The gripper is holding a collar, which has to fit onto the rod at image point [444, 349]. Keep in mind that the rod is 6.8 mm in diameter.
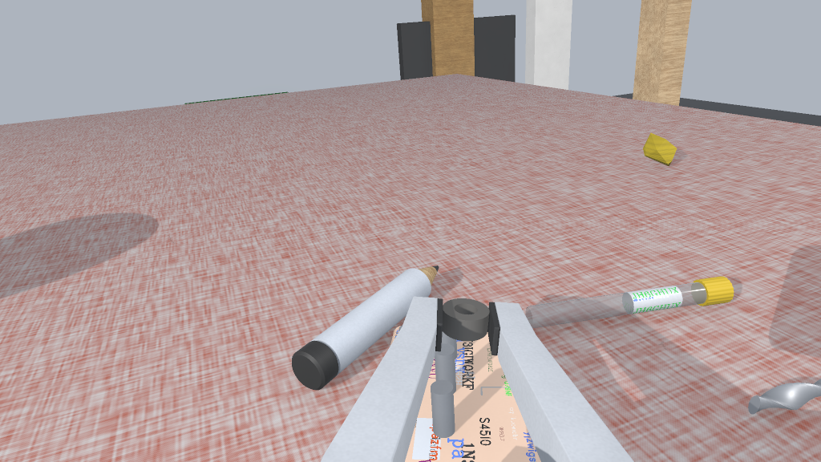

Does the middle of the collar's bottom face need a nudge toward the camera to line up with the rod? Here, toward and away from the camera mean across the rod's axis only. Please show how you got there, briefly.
Lower end at [464, 329], rod at [444, 349]
Gap along the axis ≈ 11.0 mm
Pushed straight on, it lands at [465, 358]
Its miss has a component of 9.5 px toward the camera
Scale that way ≈ 1.81 px/mm
Offset = 9.5 / 1.81 = 5.2 mm
=> no

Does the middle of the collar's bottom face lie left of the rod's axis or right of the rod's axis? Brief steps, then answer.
Lower end at [464, 329], rod at [444, 349]
Gap along the axis ≈ 11.0 mm
Pushed straight on, it lands at [465, 358]
Its miss has a component of 20.3 px right
Scale that way ≈ 3.05 px/mm
Offset = 20.3 / 3.05 = 6.7 mm
=> right

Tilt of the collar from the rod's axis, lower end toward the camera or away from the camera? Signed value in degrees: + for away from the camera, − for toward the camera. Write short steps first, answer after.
Lower end at [464, 329]
10 mm back along its center line: [466, 301]
If it were straight, that would be at [463, 301]
The difference has a component of 0.8 px away from the camera
At about 1.63 px/mm, that's 0.8 / 1.63 = 0.5 mm
Its top leans asin(0.5 / 10) = 3° that way, so its lower end points toward the camera
=> -3

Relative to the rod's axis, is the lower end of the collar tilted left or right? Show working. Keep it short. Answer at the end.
Lower end at [464, 329]
10 mm back along its center line: [466, 301]
If it were straight, that would be at [463, 301]
The difference has a component of 3.5 px right
At about 3.25 px/mm, that's 3.5 / 3.25 = 1.1 mm
Its top leans asin(1.1 / 10) = 6° that way, so its lower end points left
=> left

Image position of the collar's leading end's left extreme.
[441, 328]

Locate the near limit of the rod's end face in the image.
[444, 355]

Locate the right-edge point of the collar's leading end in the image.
[487, 331]

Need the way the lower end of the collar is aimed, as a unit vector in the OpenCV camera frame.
[-0.04, 0.94, 0.33]

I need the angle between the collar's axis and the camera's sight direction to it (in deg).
60°

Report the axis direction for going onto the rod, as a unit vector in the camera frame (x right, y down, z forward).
[0.07, 0.93, 0.37]

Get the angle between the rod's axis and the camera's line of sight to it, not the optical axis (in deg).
55°
